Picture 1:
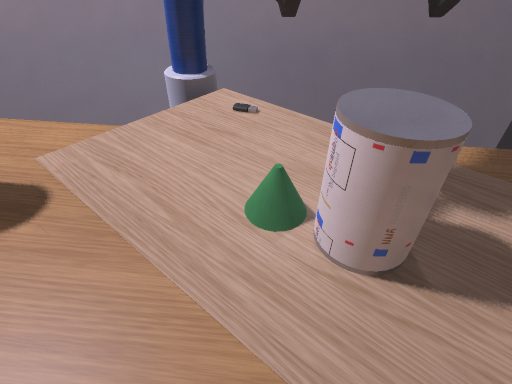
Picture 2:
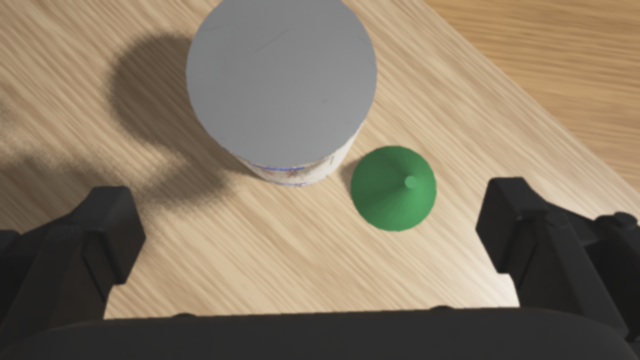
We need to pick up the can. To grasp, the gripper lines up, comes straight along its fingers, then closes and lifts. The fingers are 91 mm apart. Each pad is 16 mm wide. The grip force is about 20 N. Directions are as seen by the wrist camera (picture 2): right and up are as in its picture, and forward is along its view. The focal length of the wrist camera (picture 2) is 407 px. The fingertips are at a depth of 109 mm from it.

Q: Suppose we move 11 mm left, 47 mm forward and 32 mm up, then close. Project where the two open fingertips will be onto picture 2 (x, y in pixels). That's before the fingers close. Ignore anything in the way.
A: (165, 118) and (404, 113)

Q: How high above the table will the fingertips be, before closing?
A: 110 mm

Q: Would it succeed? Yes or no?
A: No

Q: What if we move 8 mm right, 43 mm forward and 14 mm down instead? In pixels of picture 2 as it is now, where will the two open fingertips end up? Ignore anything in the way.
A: (211, 242) and (455, 236)

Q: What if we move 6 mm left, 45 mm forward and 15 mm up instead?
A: (176, 162) and (418, 157)
